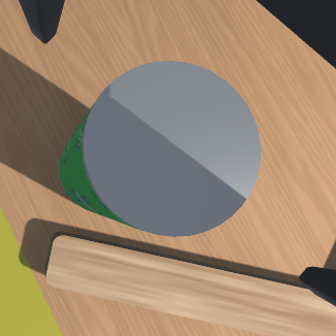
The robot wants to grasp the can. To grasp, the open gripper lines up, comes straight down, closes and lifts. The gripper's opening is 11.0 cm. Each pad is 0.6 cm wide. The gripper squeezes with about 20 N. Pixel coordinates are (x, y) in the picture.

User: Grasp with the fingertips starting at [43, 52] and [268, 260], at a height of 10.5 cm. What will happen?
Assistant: It's held firmly, and lifts cleanly.
